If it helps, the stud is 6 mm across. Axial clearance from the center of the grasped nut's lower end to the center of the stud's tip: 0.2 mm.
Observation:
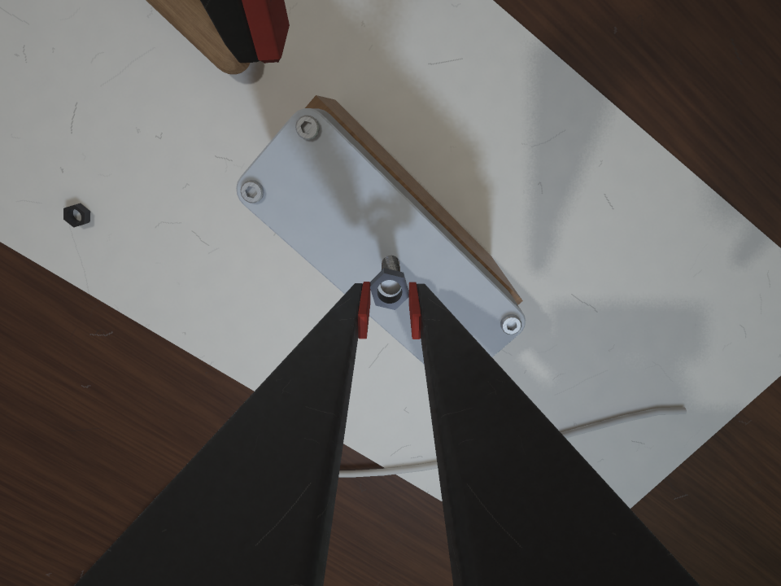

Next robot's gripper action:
It's lined up and straight, so guide it straight on.
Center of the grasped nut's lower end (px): (389, 285)
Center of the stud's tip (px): (390, 285)
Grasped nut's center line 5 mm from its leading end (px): (389, 291)
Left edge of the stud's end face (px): (380, 285)
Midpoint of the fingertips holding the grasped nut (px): (389, 292)
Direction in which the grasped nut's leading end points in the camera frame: [0.01, -0.35, 0.94]
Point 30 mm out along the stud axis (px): (391, 329)
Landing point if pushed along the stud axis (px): (389, 285)
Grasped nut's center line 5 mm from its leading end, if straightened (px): (389, 291)
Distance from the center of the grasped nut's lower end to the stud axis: 0.4 mm
